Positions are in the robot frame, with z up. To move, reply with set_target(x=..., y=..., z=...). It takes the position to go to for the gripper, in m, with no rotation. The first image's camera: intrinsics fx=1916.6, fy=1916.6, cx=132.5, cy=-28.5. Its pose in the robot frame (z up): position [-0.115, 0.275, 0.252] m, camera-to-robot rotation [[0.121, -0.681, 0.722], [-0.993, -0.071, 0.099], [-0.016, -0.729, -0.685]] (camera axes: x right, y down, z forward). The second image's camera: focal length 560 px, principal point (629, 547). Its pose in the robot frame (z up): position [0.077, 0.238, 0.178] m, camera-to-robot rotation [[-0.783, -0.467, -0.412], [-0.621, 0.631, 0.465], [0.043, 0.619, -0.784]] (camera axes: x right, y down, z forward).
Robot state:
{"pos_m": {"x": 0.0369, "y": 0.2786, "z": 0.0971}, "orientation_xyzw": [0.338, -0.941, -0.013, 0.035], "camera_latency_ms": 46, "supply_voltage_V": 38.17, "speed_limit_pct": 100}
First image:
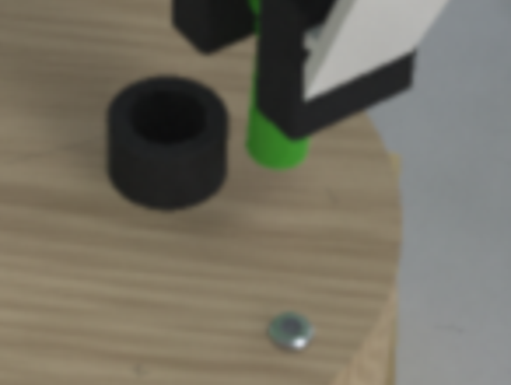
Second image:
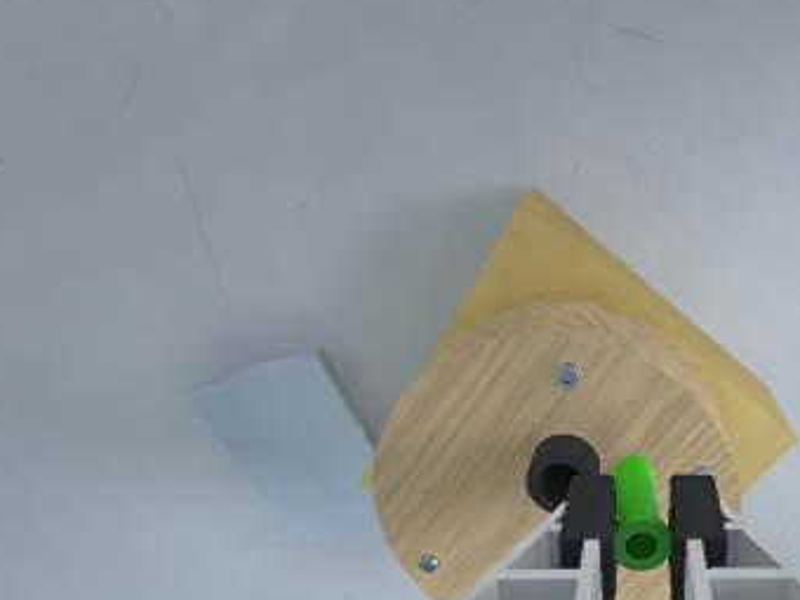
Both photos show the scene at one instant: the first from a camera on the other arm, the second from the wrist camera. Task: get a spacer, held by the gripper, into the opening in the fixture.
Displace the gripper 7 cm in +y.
set_target(x=0.0369, y=0.3486, z=0.0971)
